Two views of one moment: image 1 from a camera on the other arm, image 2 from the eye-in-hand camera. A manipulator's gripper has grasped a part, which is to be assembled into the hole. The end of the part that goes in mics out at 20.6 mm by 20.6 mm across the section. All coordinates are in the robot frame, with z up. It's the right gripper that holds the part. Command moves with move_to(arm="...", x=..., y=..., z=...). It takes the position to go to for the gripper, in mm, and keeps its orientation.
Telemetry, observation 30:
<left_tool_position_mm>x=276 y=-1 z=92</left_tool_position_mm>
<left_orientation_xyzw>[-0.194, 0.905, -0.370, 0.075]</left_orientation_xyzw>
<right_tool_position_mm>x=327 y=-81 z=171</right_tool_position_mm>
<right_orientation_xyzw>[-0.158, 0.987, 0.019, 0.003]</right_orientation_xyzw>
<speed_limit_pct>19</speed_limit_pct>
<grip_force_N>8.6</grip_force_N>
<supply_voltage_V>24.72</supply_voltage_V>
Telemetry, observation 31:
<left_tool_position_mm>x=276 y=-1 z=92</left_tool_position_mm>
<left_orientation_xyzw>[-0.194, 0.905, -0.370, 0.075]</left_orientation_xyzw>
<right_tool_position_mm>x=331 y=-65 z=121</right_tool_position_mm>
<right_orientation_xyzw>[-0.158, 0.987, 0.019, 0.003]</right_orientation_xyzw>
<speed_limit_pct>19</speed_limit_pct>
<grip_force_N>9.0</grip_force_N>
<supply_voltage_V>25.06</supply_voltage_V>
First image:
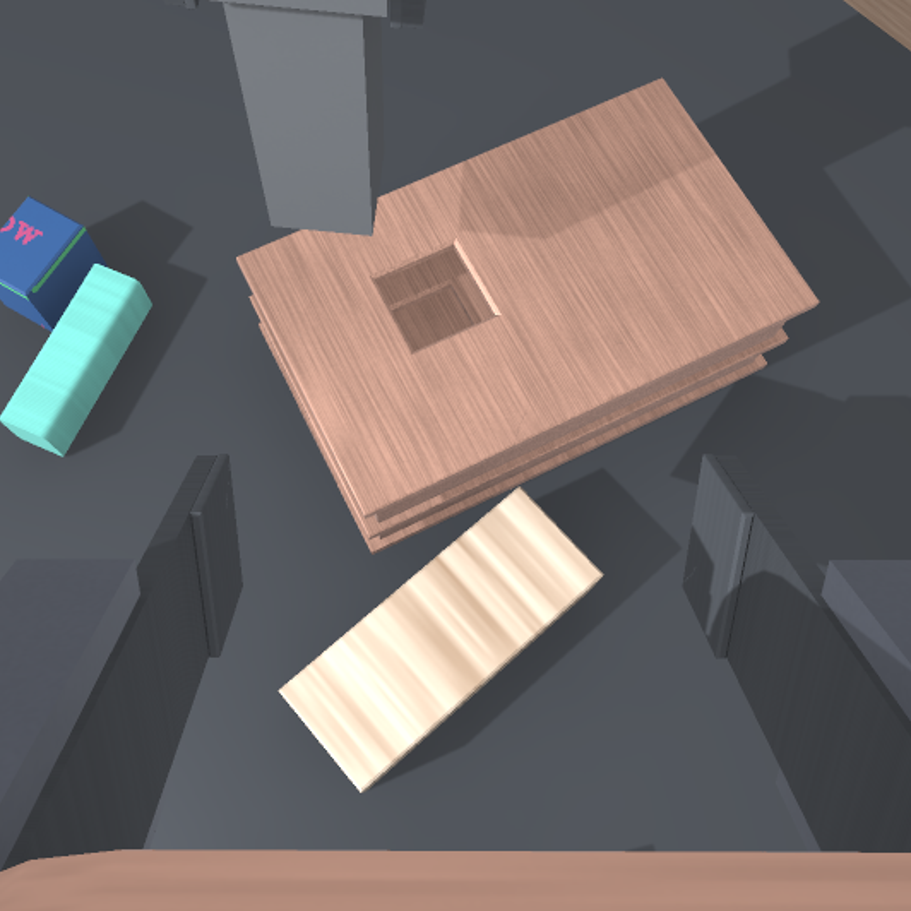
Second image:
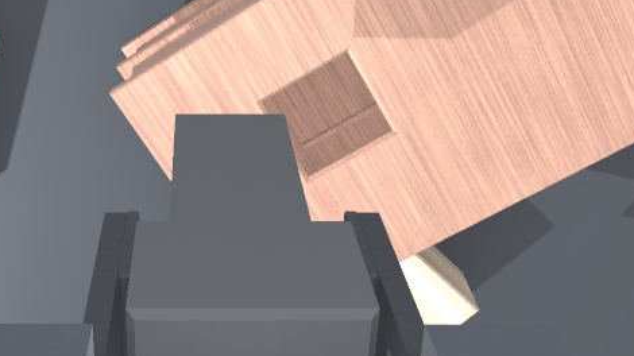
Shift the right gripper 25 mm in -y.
move_to(arm="right", x=331, y=-90, z=121)

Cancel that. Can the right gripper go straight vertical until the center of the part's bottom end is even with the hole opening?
move_to(arm="right", x=331, y=-65, z=89)
